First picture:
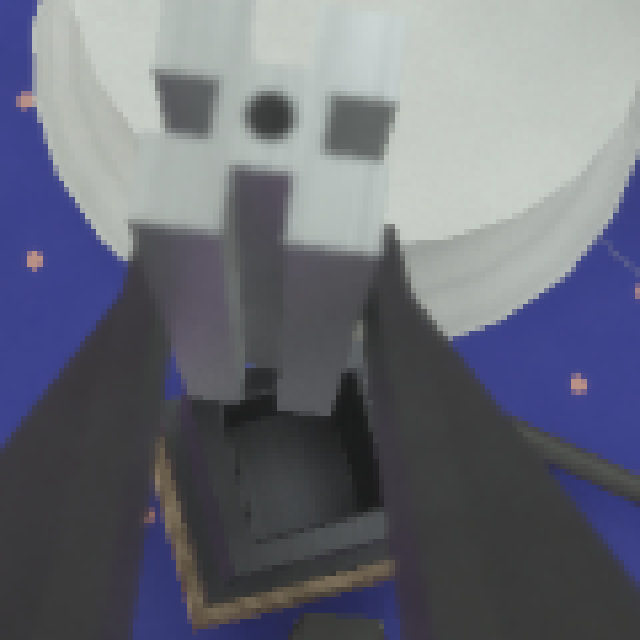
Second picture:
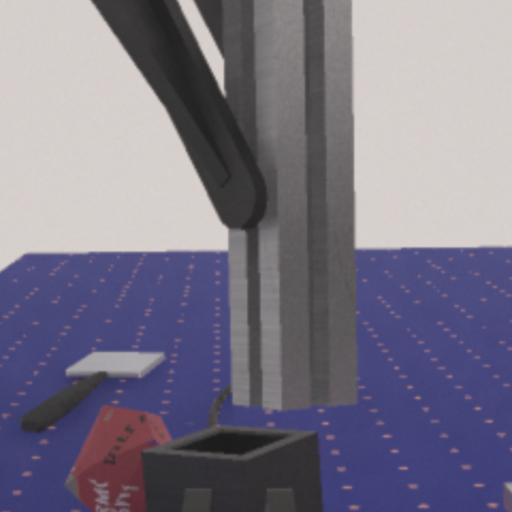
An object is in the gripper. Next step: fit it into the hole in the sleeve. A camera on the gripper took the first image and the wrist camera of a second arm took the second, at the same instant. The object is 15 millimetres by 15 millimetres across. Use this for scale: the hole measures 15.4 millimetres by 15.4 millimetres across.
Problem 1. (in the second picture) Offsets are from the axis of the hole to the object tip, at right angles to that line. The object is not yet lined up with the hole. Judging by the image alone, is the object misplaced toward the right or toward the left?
Toward the right

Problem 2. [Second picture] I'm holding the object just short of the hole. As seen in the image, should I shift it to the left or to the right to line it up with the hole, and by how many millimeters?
To the left, 11 mm

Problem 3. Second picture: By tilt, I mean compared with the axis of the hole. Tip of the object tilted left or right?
Left

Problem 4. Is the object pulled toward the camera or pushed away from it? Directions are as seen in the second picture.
pulled

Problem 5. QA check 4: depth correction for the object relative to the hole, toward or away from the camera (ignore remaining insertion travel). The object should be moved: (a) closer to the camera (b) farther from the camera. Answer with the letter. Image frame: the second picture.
b

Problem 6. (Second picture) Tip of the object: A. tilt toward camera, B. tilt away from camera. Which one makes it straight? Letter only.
B

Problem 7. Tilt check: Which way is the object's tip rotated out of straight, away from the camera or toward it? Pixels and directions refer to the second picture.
The tip is rotated 5° toward the camera.

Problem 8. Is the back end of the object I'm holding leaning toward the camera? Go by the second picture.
No.
